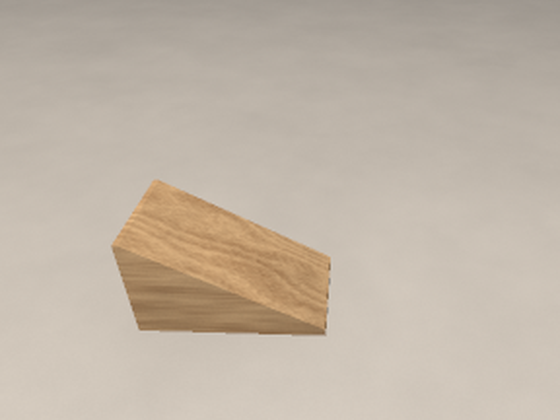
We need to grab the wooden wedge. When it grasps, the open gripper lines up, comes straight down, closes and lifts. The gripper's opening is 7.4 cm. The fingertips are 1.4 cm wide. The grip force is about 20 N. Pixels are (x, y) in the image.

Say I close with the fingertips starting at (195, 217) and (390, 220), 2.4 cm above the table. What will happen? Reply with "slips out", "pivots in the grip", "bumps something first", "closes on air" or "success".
bumps something first
